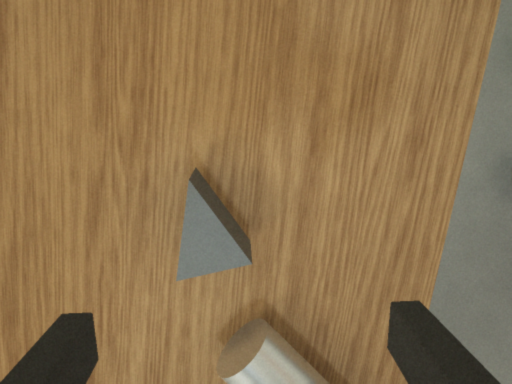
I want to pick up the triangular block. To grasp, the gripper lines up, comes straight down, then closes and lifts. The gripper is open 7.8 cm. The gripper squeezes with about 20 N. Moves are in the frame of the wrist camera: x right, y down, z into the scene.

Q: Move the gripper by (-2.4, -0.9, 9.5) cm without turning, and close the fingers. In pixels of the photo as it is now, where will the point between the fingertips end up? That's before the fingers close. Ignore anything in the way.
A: (201, 247)

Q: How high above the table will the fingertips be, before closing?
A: 1.0 cm

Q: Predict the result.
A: It's held firmly, and lifts cleanly.

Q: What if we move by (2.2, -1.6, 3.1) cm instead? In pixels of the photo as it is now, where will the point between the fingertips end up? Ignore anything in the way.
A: (311, 254)

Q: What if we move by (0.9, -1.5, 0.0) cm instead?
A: (279, 274)

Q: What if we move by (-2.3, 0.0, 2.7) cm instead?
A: (178, 303)

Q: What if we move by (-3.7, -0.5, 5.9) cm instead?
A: (159, 269)
